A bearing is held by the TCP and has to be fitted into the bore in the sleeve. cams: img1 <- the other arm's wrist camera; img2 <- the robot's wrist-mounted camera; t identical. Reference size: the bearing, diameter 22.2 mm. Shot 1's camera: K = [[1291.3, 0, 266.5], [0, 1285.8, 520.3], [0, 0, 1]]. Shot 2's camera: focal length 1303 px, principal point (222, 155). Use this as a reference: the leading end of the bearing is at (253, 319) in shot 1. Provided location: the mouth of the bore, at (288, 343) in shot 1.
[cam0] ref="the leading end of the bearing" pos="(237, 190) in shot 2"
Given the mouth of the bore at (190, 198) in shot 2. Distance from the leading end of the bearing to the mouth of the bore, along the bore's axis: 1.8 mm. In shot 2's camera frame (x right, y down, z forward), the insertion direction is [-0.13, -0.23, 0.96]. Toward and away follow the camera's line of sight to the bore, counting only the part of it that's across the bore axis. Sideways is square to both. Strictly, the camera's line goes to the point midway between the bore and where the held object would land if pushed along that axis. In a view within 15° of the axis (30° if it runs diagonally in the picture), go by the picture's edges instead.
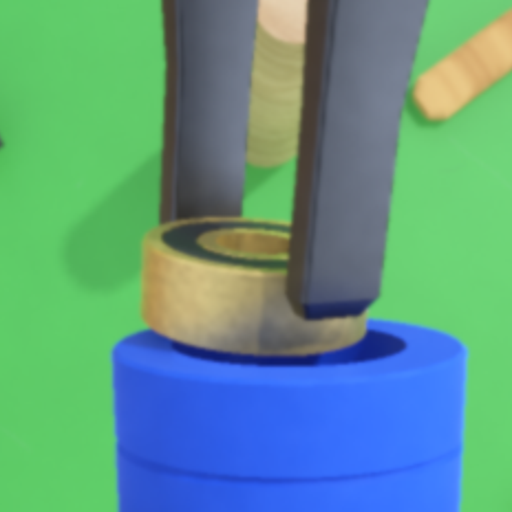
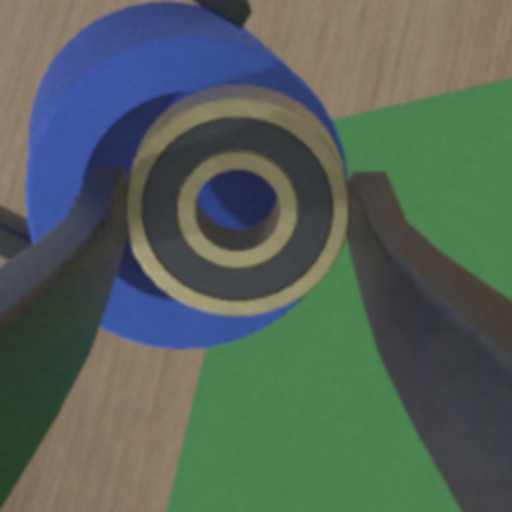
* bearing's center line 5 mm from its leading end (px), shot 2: (237, 203)
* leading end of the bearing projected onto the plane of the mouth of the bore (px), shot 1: (253, 337)

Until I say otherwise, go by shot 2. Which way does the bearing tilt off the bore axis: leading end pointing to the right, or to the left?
right

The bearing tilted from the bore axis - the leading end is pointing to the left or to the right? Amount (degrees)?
right, 8°
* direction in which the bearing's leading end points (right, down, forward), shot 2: [0.02, -0.24, 0.97]
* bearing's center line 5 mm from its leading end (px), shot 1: (257, 269)
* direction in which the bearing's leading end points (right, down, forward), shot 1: [-0.08, 0.90, 0.43]

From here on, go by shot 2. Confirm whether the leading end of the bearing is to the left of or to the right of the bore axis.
right
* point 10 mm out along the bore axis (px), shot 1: (289, 238)
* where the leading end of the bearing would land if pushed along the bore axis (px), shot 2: (235, 185)
